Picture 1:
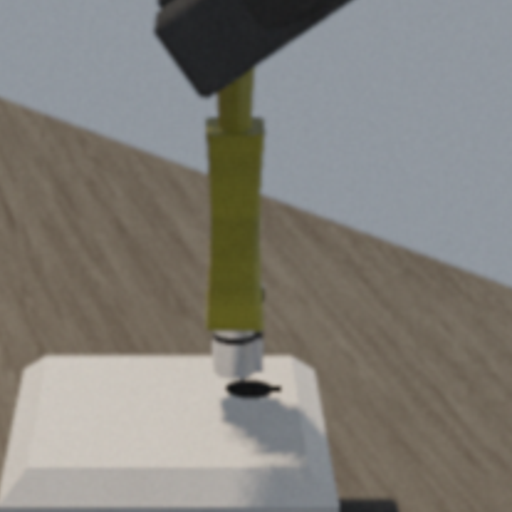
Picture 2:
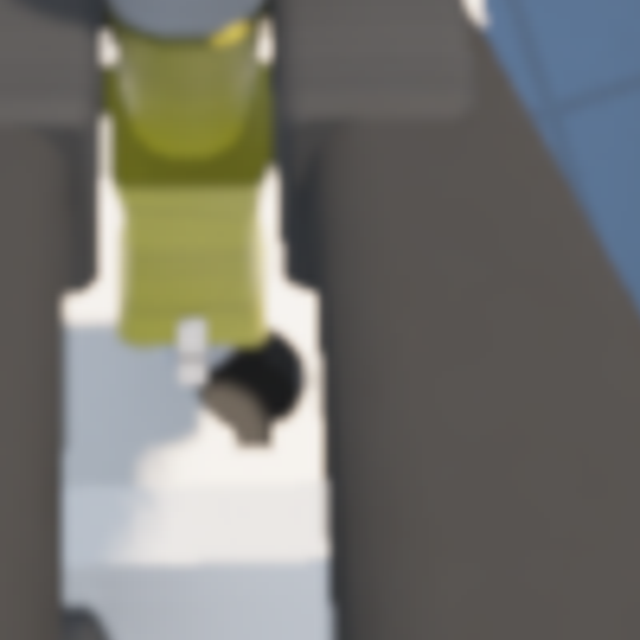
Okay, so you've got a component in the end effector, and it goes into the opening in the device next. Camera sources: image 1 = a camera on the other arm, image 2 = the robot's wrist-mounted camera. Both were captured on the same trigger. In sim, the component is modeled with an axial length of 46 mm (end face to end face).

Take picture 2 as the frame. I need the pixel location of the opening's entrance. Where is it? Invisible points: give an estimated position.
[252, 378]

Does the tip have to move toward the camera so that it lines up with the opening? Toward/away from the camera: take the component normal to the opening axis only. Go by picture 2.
yes

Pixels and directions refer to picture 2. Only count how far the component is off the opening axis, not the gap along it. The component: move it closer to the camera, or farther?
Closer

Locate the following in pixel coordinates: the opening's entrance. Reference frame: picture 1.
[249, 388]

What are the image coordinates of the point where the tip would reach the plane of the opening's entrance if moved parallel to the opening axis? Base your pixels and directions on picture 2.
[192, 343]

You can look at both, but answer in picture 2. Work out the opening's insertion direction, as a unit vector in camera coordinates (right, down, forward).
[0.00, 0.51, 0.86]

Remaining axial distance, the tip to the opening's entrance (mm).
3 mm

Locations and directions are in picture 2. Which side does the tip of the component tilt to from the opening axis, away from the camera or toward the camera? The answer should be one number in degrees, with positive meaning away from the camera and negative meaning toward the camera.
-1

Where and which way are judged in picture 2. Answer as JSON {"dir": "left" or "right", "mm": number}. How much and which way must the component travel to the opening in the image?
{"dir": "right", "mm": 2}

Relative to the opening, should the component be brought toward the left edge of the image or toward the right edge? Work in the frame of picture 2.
It should be brought toward the right edge.

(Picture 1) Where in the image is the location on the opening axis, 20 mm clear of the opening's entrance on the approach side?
[252, 174]

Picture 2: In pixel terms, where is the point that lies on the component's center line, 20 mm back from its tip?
[188, 143]

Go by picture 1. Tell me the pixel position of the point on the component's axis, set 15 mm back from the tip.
[234, 209]

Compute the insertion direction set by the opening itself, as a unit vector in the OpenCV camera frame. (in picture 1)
[0.00, 0.96, 0.28]

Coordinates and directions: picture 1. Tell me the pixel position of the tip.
[234, 371]

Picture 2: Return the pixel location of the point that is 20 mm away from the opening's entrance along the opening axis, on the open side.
[255, 210]

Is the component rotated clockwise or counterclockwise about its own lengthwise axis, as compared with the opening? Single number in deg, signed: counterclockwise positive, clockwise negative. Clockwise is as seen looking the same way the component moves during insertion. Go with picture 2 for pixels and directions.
-1

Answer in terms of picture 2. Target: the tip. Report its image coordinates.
[192, 323]

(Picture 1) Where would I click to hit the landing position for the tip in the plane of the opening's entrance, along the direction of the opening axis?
[234, 399]

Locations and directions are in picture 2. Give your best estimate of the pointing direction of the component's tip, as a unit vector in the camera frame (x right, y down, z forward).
[0.00, 0.52, 0.86]
